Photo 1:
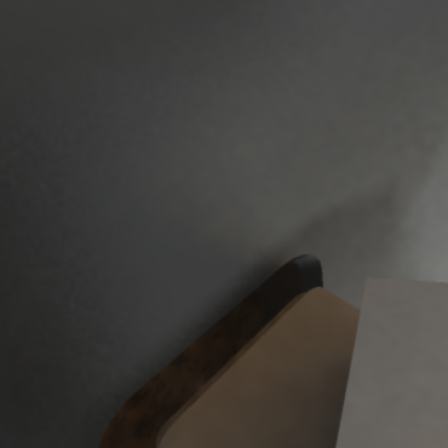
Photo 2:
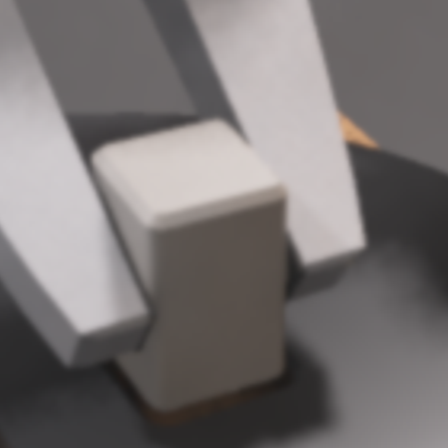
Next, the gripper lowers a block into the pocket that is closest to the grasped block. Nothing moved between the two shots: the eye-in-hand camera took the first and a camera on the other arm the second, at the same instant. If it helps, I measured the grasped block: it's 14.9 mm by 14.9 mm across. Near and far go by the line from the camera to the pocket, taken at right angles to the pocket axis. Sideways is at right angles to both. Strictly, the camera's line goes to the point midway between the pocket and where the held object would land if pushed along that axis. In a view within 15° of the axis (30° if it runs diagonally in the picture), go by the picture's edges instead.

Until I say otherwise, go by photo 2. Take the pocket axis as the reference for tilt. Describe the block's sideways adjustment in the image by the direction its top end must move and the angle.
Left, 3°

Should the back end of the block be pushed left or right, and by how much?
Left, 3°

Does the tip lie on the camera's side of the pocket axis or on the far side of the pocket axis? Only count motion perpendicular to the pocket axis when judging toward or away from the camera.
Camera's side

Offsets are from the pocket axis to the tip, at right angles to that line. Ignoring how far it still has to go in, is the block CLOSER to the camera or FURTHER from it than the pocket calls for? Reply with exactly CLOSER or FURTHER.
CLOSER

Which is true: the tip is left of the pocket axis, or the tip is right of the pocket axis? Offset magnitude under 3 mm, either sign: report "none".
none

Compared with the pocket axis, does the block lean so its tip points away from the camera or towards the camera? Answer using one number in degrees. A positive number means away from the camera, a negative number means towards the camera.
1

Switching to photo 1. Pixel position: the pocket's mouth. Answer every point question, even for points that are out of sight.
x=229, y=414

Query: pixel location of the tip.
x=246, y=417

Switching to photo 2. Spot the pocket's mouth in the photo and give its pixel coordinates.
x=195, y=358

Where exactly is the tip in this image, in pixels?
x=191, y=359

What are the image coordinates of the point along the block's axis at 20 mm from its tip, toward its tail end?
x=190, y=195

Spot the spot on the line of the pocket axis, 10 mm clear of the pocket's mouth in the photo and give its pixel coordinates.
x=190, y=278

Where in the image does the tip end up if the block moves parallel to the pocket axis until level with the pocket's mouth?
x=192, y=364

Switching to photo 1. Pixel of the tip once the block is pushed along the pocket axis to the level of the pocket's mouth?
x=239, y=412
